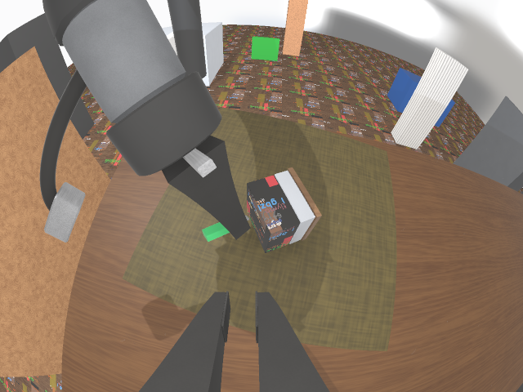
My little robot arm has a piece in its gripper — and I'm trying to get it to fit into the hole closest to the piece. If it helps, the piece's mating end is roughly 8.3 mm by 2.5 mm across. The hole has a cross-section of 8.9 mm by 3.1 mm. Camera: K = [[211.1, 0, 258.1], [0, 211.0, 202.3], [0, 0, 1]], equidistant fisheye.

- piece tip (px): [247, 217]
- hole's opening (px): [257, 214]
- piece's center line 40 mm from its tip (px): [211, 232]
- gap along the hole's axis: 11 mm
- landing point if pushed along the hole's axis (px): [257, 213]

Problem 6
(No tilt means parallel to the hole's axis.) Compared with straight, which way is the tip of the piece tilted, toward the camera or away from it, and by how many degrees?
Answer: Away from the camera, 11°

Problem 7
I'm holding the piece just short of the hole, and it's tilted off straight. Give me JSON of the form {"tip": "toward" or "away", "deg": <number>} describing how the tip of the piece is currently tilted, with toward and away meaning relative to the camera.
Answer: {"tip": "away", "deg": 11}

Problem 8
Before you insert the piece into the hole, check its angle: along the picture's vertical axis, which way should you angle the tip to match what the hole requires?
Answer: Down

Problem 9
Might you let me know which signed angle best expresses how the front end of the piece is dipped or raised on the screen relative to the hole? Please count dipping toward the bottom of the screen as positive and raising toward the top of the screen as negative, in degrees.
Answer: -5°

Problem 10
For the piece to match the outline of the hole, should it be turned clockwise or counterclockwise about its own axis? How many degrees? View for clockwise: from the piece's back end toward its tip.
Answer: Can't tell exactly from this view: probably between 76° clockwise and 18° clockwise. A closer look or another angle would help.

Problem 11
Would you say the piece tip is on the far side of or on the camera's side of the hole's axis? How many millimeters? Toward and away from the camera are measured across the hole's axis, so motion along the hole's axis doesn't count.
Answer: Can't tell exactly from this view: probably between 15 mm to the camera's side and 5 mm to the far side. I'd look again from closer, or from another side.
